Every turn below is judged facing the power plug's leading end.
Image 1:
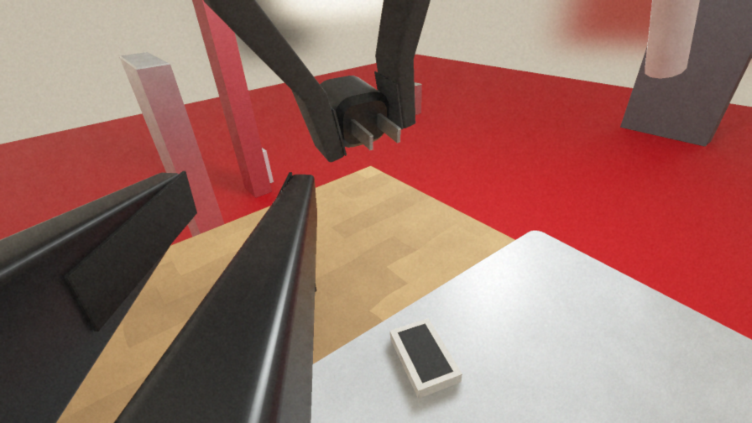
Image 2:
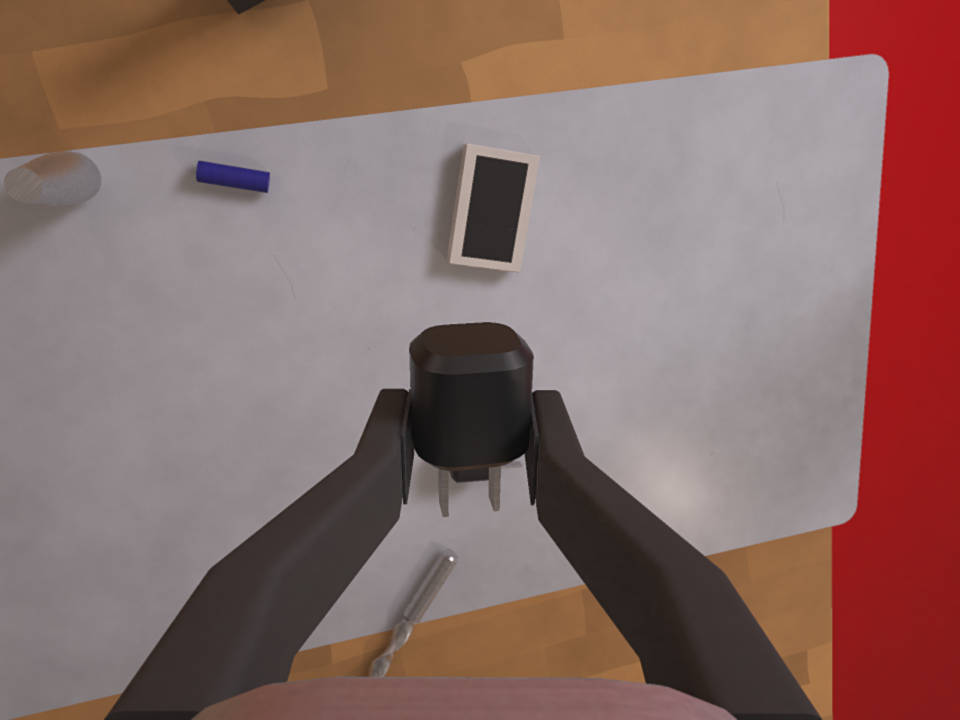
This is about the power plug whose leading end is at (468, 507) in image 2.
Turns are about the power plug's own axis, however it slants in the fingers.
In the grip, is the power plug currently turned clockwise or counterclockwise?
Clockwise
